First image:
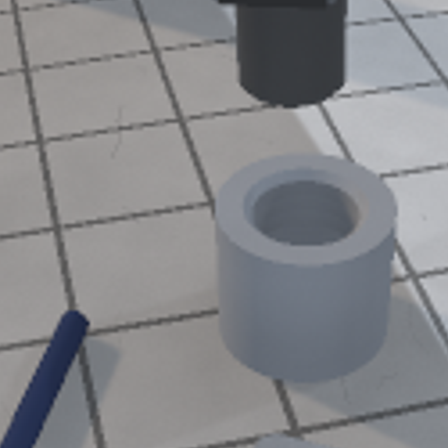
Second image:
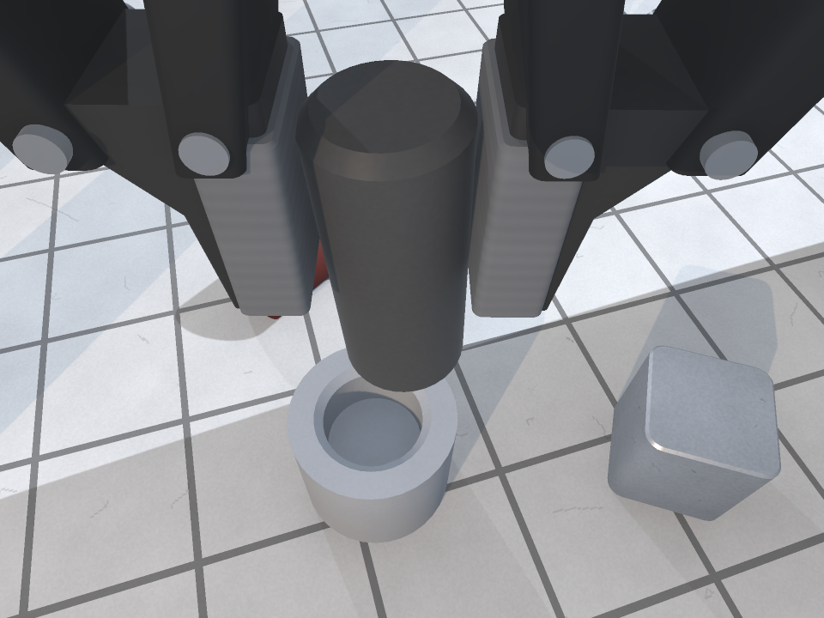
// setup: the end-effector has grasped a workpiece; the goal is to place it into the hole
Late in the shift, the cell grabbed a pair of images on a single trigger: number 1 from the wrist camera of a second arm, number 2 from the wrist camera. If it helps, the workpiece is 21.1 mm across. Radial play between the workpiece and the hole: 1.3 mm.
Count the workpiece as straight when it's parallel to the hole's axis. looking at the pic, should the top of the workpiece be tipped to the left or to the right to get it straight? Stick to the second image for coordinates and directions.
right
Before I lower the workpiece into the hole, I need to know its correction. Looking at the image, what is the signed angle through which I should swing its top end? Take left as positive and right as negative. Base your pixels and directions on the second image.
-3°
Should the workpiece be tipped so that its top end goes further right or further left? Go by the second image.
right
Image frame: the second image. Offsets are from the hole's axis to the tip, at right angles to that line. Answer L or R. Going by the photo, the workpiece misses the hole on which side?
R
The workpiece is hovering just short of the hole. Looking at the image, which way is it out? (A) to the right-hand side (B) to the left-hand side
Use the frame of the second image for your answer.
A
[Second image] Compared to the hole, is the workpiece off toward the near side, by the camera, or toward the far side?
Toward the near side, 3.5 mm.
